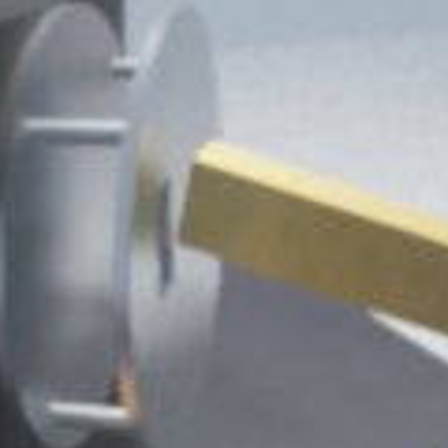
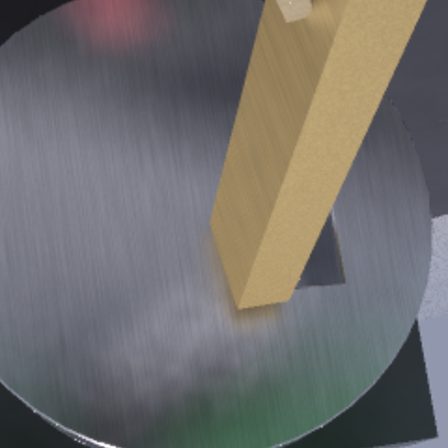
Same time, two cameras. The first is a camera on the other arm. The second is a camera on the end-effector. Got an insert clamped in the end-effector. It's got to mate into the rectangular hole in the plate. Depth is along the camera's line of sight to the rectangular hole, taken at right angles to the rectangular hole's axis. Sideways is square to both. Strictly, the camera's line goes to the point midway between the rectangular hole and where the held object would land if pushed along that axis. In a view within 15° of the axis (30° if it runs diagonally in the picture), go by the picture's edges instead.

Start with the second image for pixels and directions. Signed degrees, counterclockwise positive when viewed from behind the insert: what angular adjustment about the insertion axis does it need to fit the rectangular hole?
-6
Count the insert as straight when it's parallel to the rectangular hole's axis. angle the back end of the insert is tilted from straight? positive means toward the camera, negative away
-16°
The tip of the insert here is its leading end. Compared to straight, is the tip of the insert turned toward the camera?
Yes
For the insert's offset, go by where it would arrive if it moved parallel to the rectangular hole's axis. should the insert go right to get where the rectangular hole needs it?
yes
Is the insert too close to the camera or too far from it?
Too close
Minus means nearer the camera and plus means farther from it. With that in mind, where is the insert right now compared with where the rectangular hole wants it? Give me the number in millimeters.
-13.3 mm
